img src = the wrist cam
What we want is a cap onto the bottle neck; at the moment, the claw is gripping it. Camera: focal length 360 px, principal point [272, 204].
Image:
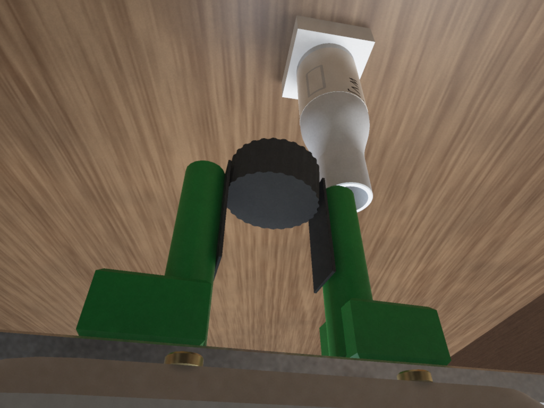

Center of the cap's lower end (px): [274, 170]
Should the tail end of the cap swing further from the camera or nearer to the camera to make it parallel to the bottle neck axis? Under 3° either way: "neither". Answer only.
neither
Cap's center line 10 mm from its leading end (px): [271, 200]
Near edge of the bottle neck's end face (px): [346, 183]
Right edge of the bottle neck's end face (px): [373, 197]
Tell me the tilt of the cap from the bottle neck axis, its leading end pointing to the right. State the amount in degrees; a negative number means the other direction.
+5
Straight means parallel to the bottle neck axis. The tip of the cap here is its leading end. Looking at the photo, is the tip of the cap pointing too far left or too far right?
It's pointing too far right.
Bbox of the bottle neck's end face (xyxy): [320, 183, 373, 215]
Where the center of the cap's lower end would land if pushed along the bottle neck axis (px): [274, 138]
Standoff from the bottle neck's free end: 12.8 mm
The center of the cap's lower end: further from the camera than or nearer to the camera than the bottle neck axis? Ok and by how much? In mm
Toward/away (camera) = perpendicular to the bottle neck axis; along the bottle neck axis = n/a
32.4 mm nearer
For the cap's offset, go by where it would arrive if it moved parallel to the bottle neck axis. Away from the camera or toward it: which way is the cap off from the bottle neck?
toward
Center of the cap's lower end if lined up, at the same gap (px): [351, 230]
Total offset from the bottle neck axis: 38.6 mm
